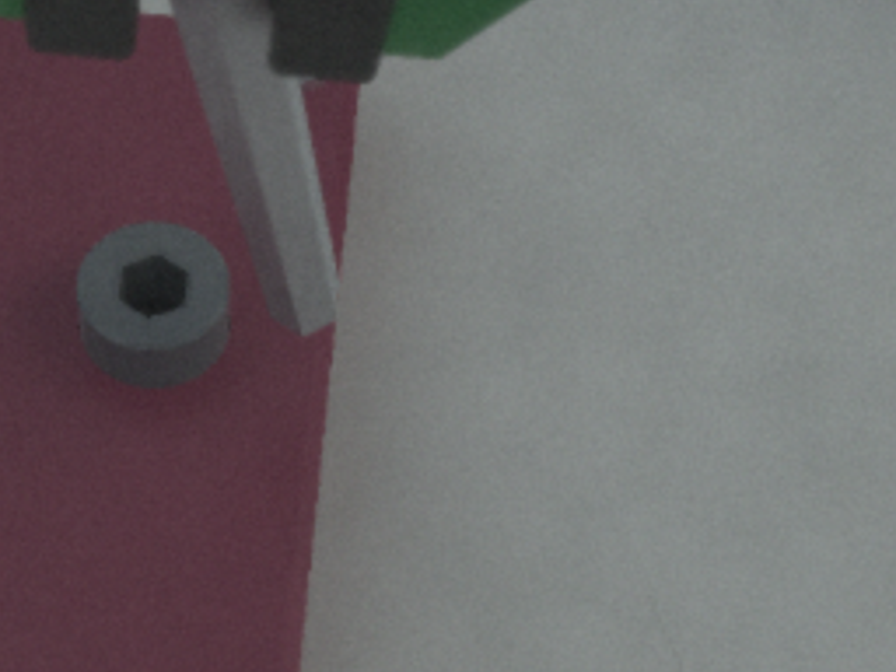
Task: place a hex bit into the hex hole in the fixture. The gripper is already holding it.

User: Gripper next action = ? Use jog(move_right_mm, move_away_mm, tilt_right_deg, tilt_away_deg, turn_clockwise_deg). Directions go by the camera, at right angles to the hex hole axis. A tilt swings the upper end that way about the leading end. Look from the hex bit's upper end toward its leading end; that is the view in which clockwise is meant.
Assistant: jog(-12.1, 6.3, 6, 17, 2)
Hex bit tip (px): (305, 301)
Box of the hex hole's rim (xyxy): [118, 252, 187, 313]
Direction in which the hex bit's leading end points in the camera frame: [0.12, 0.15, 0.98]
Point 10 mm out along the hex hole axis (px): (149, 211)
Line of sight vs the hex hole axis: 33°
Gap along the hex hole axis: 7 mm
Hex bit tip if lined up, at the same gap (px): (150, 233)
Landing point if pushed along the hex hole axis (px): (302, 348)
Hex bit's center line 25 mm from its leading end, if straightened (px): (315, 100)
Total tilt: 18°
